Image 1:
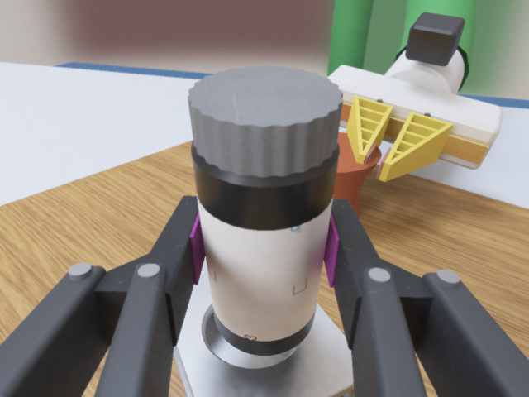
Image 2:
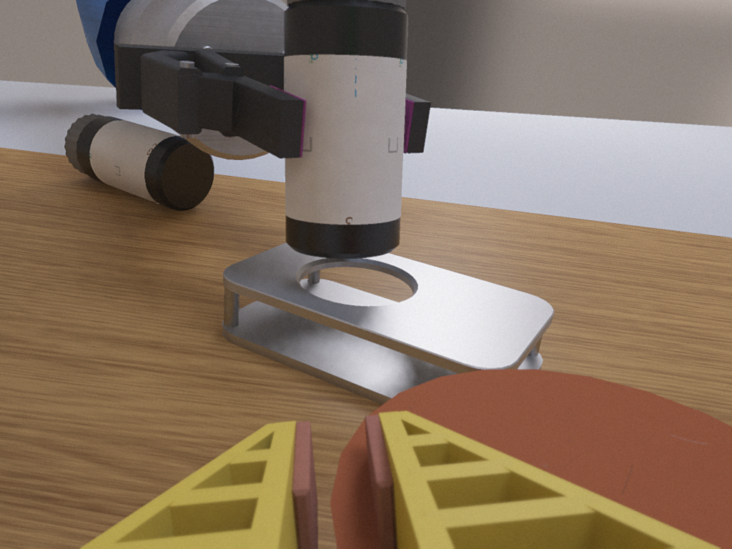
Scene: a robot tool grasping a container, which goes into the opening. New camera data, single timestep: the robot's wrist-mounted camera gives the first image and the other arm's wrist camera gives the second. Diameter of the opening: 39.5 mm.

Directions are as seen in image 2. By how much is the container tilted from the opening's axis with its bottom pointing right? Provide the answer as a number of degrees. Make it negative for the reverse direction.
4

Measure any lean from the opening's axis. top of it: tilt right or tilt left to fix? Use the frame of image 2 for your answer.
right

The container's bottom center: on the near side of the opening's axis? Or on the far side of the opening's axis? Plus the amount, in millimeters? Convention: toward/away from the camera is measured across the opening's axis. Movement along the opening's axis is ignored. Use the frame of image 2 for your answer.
0.8 mm to the far side

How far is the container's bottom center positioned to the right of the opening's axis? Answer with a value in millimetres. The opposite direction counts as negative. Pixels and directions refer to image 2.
-6.0

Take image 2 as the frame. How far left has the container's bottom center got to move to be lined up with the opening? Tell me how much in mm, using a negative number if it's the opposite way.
-6.0

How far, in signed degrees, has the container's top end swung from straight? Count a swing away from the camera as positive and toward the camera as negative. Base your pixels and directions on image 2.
+7°

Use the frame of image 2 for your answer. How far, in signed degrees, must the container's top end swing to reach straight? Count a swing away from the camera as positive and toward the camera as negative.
-7°
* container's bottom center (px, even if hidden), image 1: [264, 311]
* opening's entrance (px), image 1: [253, 322]
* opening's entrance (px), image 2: [357, 279]
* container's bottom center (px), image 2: [342, 246]
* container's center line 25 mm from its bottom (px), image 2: [343, 172]
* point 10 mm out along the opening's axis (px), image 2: [360, 252]
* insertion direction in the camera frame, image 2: [-0.10, 0.92, 0.38]
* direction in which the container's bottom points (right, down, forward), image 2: [-0.02, 0.97, 0.26]
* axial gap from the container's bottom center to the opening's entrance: 11.0 mm
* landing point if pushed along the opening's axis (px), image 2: [340, 276]
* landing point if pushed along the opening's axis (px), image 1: [264, 330]

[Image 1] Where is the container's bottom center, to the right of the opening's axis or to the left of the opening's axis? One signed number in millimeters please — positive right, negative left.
4.4

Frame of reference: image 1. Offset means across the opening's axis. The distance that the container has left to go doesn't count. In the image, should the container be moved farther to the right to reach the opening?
No
